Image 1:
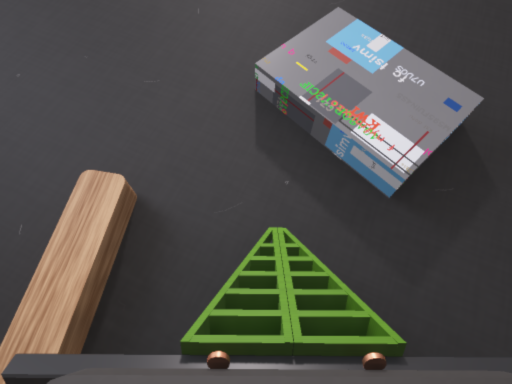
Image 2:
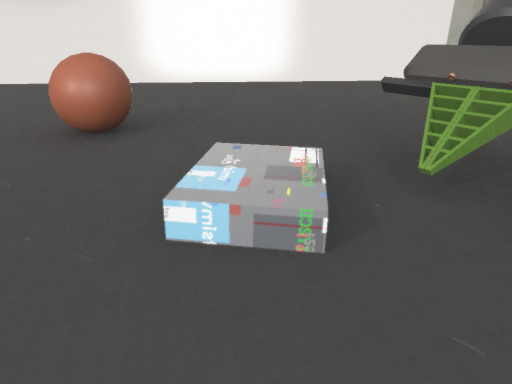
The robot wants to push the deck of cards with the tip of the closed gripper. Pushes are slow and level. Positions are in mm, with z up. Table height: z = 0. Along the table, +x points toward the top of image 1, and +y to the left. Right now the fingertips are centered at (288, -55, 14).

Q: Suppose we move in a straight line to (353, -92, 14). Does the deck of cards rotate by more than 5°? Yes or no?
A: No
